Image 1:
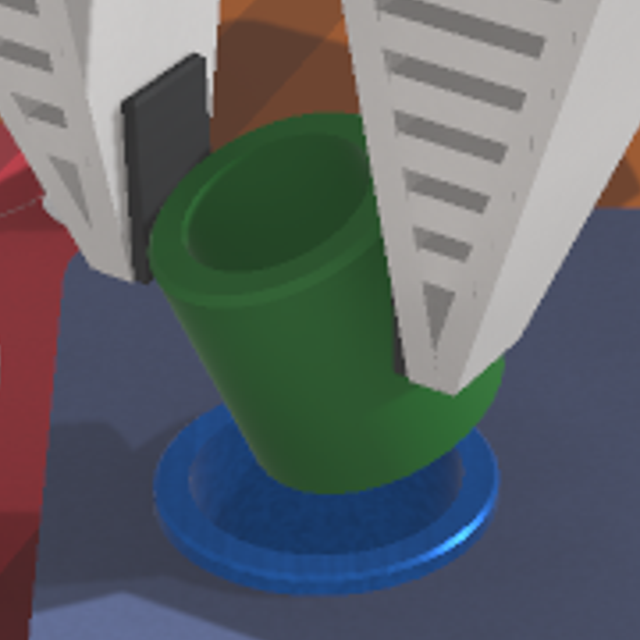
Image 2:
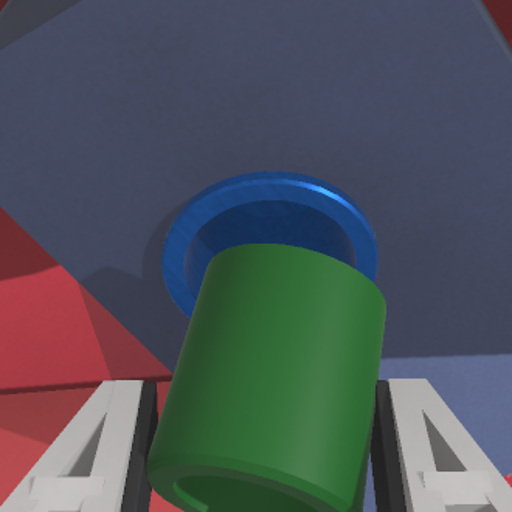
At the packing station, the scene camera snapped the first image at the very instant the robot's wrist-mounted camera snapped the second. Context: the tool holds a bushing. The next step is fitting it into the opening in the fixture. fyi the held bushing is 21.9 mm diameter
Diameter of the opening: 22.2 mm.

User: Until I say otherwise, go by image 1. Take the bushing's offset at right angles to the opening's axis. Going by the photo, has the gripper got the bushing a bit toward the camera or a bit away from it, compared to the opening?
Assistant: A bit away from the camera, 1.0 mm.

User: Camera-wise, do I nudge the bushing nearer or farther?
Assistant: nearer

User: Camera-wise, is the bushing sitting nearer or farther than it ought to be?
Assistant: farther

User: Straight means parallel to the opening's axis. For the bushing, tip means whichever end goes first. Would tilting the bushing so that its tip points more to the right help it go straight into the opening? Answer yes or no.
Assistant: no

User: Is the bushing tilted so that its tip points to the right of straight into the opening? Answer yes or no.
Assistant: yes

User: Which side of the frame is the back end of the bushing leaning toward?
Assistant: Left

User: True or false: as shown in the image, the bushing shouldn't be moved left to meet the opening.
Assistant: False

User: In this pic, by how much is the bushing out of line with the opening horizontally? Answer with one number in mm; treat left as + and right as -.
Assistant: -4.2 mm

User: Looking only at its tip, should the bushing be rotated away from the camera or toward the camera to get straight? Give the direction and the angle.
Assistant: Toward the camera, 7°

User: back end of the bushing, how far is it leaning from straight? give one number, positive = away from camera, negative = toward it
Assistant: -7°

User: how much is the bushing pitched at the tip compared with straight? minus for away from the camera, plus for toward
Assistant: -7°
